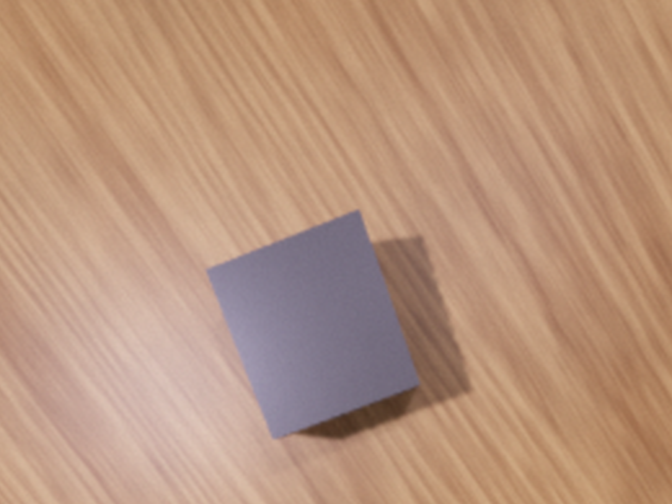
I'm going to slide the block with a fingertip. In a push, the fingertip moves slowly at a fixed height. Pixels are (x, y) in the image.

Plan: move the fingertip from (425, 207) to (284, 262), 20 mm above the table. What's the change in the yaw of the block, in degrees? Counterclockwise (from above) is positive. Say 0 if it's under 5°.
55
